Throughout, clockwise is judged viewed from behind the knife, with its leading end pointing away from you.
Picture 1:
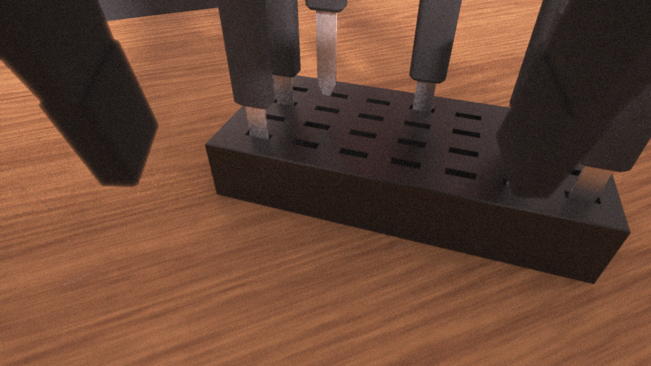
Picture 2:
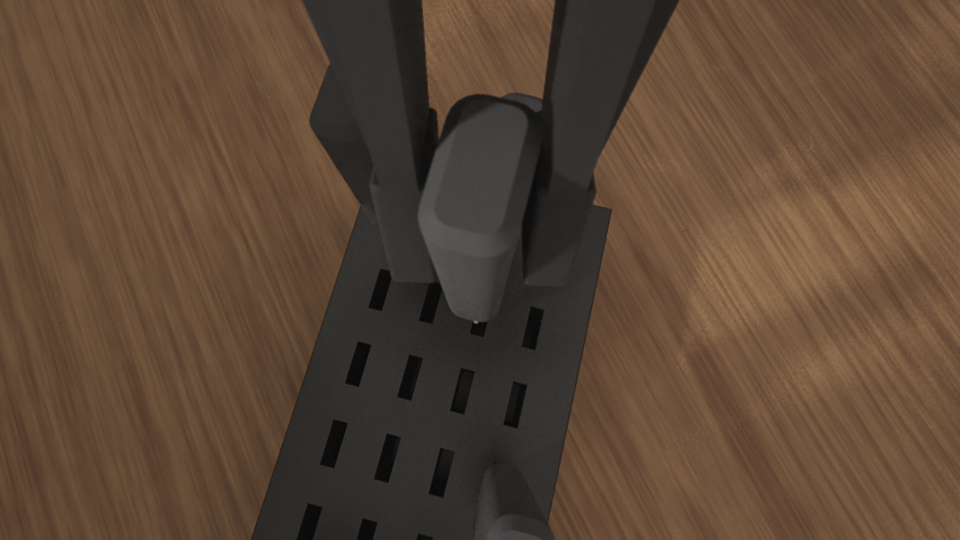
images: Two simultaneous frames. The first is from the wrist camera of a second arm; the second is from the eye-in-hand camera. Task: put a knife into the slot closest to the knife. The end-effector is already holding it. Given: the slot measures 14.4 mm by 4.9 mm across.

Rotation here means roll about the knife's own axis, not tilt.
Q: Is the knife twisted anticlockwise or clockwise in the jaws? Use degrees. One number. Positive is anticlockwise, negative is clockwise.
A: -13
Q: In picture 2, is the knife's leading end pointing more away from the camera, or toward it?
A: away
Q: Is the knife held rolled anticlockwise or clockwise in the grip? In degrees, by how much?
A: 13° clockwise
